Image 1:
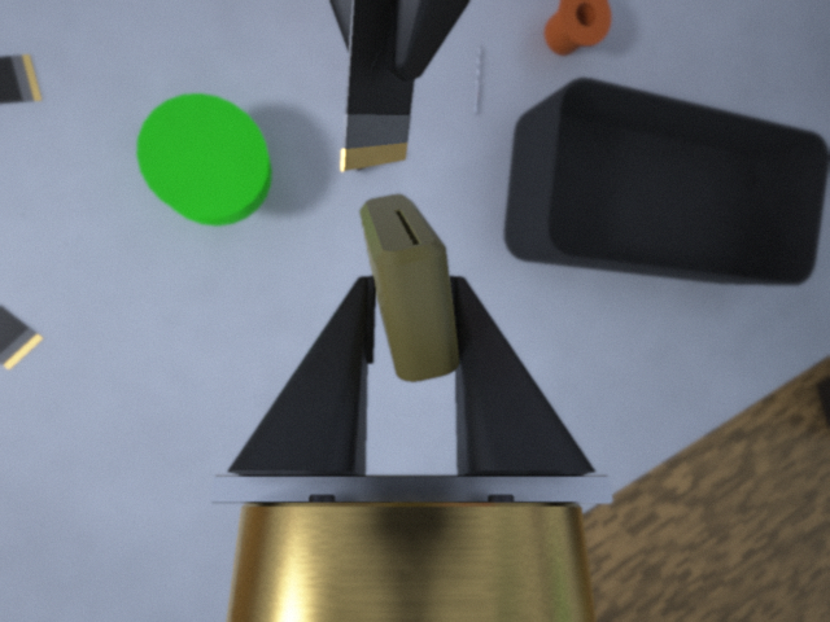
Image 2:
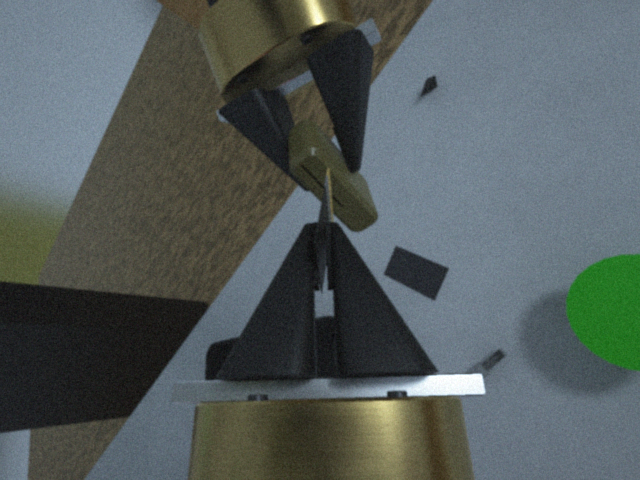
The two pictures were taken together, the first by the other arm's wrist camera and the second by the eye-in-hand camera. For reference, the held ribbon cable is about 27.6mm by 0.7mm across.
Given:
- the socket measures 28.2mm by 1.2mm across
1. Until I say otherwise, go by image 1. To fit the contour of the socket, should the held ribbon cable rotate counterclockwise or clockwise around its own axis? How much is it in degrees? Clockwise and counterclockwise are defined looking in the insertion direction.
counterclockwise, 34.7 degrees
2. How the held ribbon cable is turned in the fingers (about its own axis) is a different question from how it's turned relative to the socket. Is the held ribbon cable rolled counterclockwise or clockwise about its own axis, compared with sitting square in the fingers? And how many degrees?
counterclockwise, 3.4 degrees
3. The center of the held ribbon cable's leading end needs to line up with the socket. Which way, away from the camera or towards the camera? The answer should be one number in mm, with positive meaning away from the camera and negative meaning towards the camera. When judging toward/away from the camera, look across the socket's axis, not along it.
+3.6
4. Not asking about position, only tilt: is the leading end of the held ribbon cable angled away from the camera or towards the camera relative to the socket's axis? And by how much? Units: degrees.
towards, 1.2 degrees
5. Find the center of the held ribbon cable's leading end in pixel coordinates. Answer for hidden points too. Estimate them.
(377, 164)
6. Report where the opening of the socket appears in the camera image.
(406, 225)
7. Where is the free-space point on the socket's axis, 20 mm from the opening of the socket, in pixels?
(392, 136)
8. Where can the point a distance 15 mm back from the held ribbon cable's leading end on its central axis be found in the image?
(384, 88)
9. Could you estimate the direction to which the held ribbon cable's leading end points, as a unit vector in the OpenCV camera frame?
[-0.13, 0.89, 0.43]
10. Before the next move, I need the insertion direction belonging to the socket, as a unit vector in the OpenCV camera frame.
[0.14, 0.87, 0.47]
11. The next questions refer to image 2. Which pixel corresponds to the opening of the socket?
(323, 187)
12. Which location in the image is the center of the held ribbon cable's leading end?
(330, 196)
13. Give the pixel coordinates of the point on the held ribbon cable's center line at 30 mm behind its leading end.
(320, 256)
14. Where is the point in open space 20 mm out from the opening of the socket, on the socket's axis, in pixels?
(327, 214)
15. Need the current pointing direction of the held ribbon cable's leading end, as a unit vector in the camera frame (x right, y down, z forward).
[0.14, -0.76, 0.64]
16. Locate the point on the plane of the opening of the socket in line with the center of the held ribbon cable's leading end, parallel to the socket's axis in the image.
(326, 176)
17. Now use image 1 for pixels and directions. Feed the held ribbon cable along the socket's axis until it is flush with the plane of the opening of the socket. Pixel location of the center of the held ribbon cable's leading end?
(388, 232)
